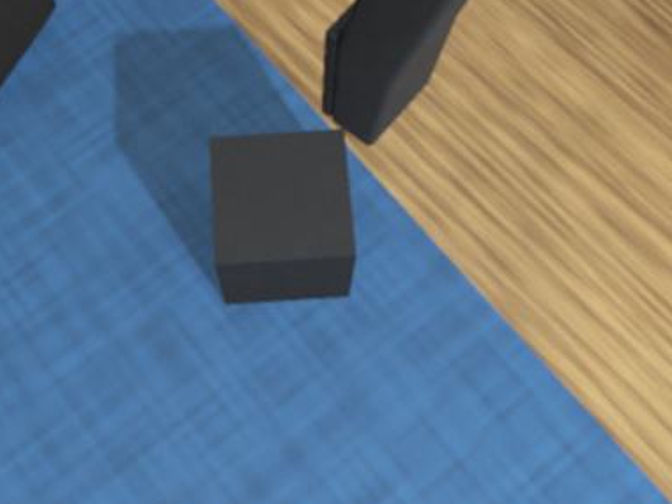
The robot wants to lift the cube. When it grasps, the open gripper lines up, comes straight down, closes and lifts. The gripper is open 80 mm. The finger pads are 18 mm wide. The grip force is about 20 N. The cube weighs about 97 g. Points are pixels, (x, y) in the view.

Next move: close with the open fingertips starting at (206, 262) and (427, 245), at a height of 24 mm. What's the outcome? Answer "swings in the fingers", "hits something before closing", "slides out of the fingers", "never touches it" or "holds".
holds
